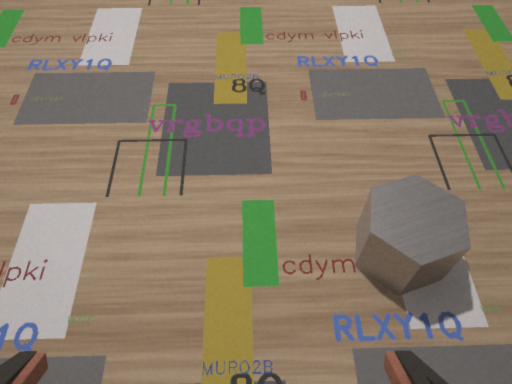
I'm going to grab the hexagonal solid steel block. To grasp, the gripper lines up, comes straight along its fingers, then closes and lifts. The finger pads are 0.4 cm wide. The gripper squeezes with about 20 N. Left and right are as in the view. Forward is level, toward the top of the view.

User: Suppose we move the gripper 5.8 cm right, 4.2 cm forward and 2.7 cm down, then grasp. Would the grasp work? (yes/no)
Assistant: no

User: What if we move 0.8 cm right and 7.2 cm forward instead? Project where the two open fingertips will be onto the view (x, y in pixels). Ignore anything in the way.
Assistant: (136, 128) and (368, 129)

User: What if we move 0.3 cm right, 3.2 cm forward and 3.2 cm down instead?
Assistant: (124, 283) and (352, 282)
